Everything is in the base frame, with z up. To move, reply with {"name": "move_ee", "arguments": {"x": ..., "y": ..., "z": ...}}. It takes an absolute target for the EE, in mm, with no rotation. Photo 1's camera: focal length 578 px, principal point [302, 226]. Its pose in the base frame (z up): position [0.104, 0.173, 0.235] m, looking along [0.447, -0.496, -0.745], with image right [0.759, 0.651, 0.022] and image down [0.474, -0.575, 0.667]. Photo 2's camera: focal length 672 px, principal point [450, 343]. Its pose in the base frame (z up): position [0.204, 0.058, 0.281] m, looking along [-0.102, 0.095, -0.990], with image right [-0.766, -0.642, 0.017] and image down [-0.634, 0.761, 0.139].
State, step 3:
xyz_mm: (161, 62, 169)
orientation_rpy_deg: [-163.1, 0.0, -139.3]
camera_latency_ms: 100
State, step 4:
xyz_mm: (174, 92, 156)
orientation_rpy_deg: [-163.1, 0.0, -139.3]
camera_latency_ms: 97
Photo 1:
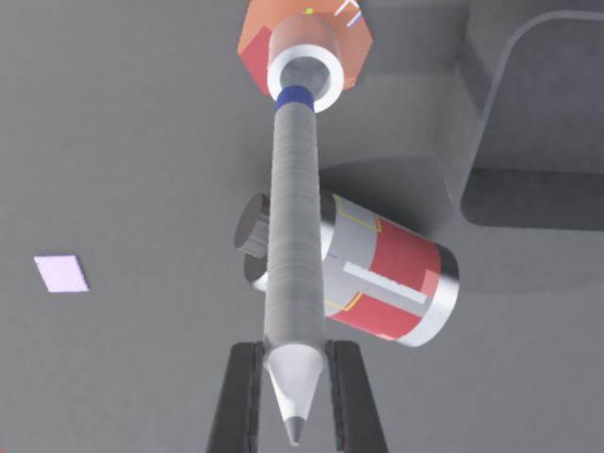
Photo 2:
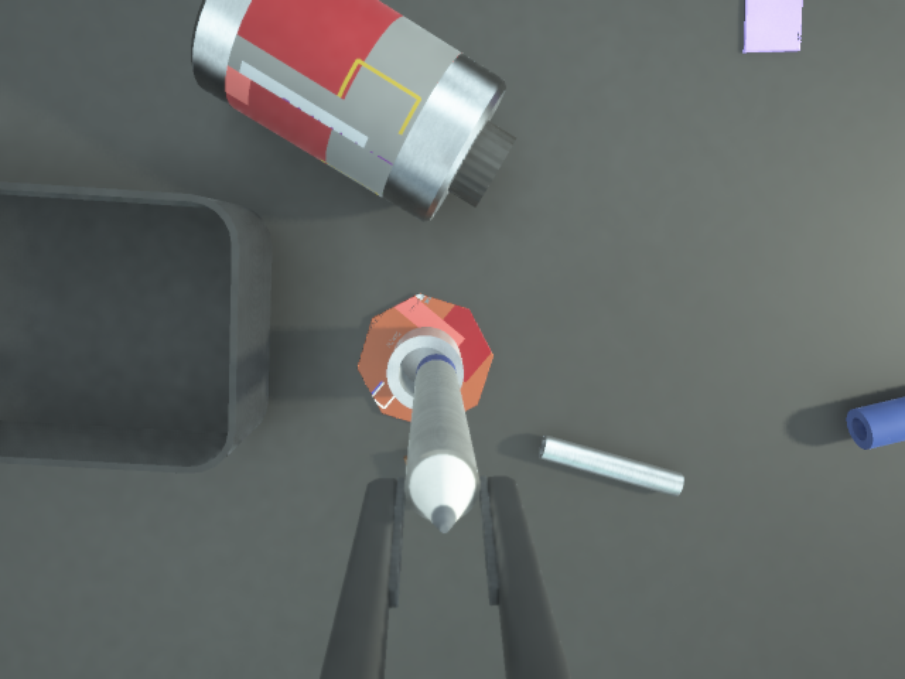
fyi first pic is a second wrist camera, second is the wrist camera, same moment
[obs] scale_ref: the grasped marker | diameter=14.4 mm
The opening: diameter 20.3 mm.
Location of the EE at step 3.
(161, 62, 169)

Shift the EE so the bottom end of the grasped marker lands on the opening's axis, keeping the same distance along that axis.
{"name": "move_ee", "arguments": {"x": 176, "y": 96, "z": 156}}

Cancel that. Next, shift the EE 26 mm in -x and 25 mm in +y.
{"name": "move_ee", "arguments": {"x": 148, "y": 117, "z": 156}}
